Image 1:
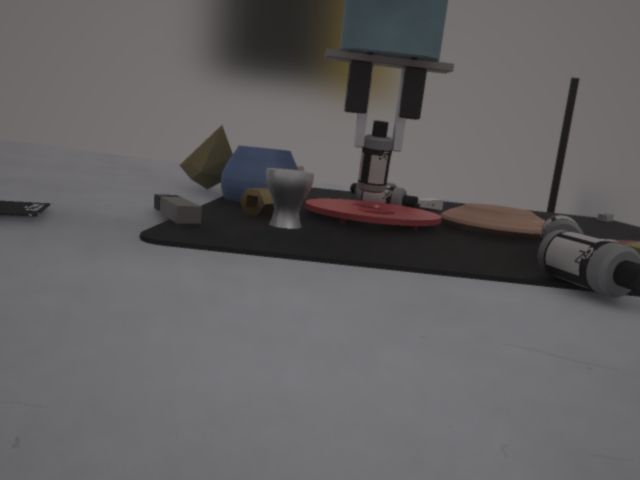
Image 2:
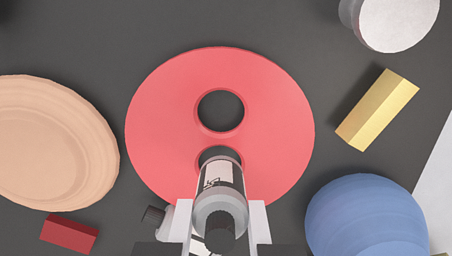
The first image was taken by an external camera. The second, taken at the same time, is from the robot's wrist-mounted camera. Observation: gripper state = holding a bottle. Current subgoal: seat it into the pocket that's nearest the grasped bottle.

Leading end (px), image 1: (371, 190)
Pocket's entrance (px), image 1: (369, 206)
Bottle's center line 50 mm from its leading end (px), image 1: (379, 130)
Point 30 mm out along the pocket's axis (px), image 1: (374, 170)
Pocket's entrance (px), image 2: (219, 166)
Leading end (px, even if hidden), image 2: (221, 174)
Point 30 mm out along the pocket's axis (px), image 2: (218, 198)
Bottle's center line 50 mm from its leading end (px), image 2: (220, 230)
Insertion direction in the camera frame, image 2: [0.00, -0.44, 0.90]
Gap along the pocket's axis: 14.0 mm
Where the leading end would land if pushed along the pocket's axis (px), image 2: (221, 160)
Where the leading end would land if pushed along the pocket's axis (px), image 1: (369, 206)
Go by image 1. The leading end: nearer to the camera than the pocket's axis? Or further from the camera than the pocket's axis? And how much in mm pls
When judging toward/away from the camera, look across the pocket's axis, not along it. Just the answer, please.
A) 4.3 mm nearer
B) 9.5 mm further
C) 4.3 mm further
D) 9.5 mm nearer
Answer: A
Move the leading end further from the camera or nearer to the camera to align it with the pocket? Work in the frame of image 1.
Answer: Further
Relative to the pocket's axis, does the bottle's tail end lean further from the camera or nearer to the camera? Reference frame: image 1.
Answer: Nearer
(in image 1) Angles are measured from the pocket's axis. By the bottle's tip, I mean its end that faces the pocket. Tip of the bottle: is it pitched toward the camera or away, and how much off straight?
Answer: Away, 8°
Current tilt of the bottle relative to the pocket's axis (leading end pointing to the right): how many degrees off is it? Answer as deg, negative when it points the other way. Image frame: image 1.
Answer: -1
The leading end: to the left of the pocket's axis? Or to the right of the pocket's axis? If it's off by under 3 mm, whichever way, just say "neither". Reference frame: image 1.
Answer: neither
